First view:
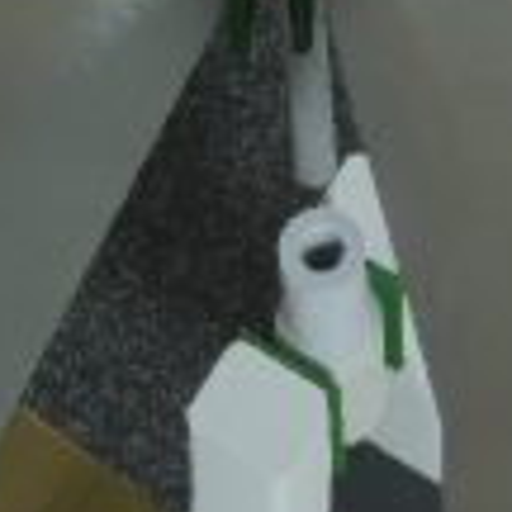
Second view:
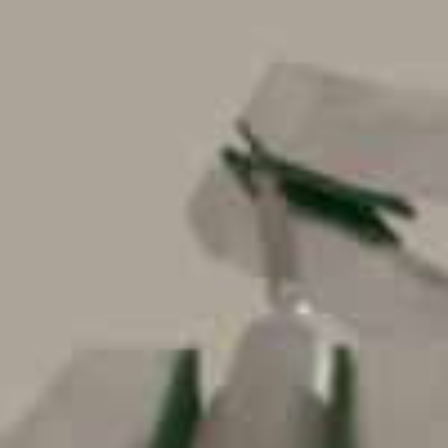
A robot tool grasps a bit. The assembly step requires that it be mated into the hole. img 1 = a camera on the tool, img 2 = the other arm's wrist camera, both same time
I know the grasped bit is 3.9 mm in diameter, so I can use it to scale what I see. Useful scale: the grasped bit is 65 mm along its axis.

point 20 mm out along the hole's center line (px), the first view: [312, 156]
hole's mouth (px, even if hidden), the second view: [279, 358]
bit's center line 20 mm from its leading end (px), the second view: [276, 232]
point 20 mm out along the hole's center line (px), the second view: [291, 290]
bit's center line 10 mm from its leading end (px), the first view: [310, 106]
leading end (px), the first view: [315, 171]
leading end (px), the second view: [287, 301]
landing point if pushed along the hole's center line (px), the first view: [322, 247]

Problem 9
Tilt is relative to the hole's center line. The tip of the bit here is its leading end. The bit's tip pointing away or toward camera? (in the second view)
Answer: away
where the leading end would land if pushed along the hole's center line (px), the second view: [277, 358]
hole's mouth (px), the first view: [321, 248]

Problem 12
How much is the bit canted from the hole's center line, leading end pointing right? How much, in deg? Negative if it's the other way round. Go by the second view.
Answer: 8

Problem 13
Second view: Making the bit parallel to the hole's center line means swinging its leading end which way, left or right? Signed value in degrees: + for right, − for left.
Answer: -8
